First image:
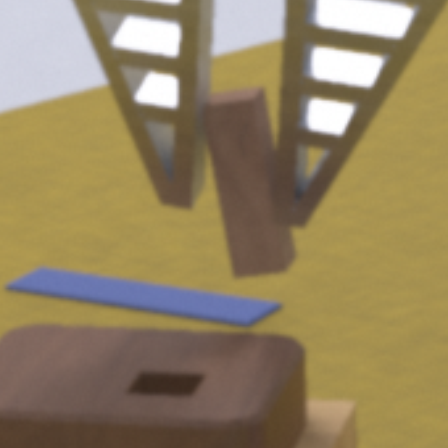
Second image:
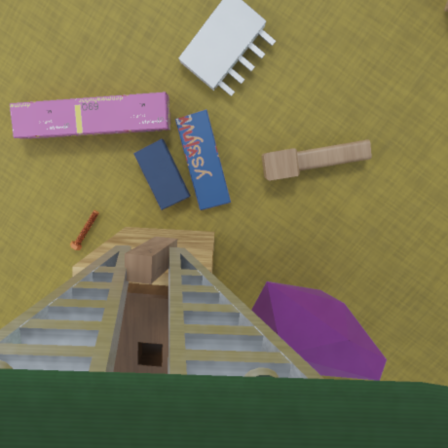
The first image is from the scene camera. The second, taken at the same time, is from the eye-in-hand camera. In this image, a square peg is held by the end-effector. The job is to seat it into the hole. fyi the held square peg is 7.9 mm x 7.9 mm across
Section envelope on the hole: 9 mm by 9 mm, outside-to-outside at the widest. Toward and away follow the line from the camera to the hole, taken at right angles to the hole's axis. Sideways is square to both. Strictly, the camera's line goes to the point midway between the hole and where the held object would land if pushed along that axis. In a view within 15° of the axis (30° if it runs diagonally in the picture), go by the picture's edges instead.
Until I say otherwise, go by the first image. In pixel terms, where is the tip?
[265, 267]
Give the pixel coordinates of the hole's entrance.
[166, 383]
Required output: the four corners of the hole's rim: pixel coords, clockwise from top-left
[141, 370], [206, 373], [191, 396], [125, 393]
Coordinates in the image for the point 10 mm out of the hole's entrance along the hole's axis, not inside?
[163, 311]
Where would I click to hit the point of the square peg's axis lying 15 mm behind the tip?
[246, 169]
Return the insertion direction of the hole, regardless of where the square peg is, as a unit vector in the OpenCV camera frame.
[0.04, 0.98, 0.21]
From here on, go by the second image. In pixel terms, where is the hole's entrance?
[149, 354]
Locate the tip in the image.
[165, 249]
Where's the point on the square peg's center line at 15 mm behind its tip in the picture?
[151, 259]
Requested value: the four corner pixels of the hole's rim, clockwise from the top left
[138, 342], [162, 344], [161, 367], [137, 364]
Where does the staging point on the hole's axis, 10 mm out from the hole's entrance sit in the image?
[144, 369]
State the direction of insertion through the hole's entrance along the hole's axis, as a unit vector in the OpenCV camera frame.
[0.13, -0.19, 0.97]
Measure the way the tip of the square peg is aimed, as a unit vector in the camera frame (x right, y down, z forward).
[0.29, -0.17, 0.94]
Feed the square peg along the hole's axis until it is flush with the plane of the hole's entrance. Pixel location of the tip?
[167, 246]
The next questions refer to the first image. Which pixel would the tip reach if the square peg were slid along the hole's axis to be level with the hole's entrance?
[266, 290]
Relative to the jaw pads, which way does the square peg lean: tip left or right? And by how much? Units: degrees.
17° right
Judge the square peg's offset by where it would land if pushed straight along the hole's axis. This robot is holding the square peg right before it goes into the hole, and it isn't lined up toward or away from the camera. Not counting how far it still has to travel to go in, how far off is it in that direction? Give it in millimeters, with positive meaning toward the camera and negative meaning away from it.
-39 mm
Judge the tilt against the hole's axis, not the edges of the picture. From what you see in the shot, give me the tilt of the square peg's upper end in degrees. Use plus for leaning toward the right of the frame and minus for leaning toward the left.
-9°
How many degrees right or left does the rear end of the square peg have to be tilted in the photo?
9° right.
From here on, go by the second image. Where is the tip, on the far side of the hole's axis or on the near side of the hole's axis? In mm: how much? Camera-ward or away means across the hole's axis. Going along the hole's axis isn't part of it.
40 mm to the near side
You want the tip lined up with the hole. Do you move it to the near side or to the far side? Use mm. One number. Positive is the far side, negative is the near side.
40
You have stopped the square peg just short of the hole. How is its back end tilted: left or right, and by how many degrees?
Left, 9°
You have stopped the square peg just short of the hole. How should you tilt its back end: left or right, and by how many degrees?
Right, 9°
